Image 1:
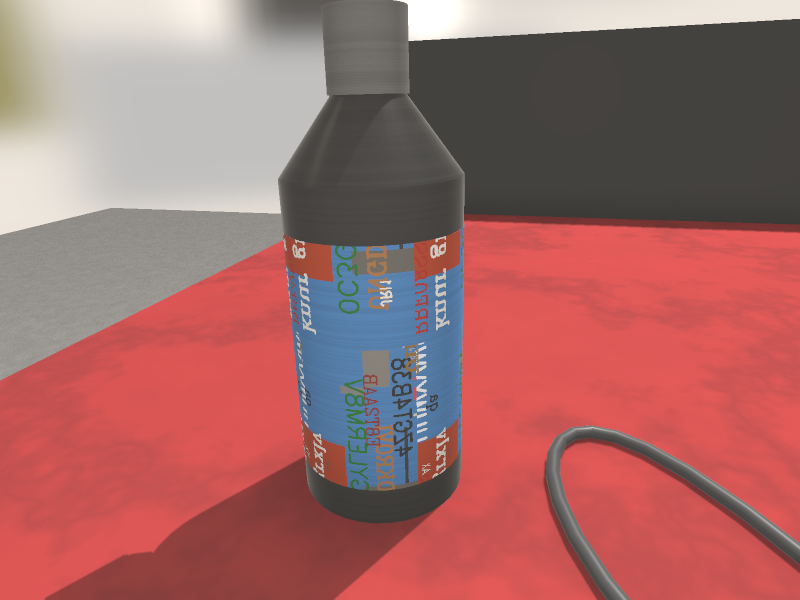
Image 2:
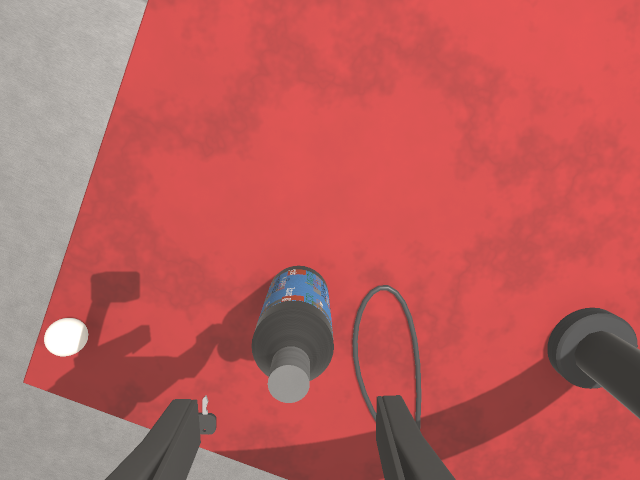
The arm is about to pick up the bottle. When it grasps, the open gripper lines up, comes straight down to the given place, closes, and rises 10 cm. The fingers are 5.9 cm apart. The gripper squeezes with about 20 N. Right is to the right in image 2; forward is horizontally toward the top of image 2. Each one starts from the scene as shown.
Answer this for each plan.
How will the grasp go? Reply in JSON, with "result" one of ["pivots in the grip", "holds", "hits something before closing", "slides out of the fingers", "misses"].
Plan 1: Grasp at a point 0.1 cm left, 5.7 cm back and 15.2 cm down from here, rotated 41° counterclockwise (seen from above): {"result": "holds"}
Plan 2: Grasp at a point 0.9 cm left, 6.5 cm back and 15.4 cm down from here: {"result": "holds"}
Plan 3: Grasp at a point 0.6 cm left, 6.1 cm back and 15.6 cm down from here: {"result": "holds"}
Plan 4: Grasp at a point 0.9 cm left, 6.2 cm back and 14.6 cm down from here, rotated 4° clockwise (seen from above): {"result": "holds"}
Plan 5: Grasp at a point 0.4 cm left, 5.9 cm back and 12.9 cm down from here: {"result": "holds"}
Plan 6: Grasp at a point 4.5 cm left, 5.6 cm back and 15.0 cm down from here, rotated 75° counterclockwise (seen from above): {"result": "misses"}
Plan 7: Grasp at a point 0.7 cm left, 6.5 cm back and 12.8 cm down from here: {"result": "holds"}
